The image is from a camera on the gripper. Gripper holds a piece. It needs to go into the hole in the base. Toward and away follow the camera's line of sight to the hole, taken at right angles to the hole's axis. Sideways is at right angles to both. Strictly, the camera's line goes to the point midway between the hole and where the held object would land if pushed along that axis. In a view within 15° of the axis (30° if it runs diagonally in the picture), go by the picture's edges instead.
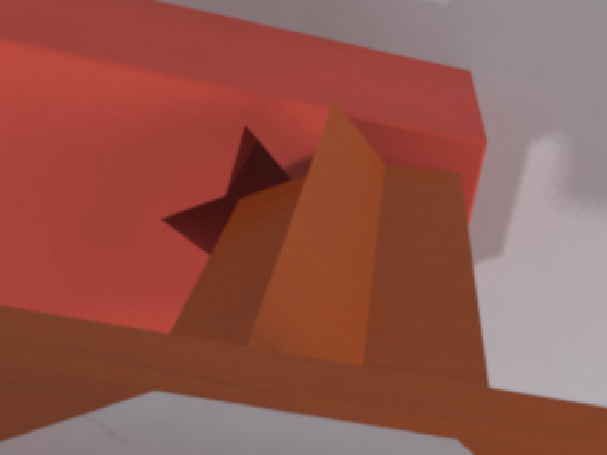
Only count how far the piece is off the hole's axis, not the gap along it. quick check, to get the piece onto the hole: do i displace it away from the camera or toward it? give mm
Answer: away from the camera, 12 mm

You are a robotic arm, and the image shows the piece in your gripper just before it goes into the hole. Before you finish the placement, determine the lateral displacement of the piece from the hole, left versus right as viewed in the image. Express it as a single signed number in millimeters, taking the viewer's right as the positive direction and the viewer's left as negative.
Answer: +14 mm

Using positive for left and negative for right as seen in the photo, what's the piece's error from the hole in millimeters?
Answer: -14 mm

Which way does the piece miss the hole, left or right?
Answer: right
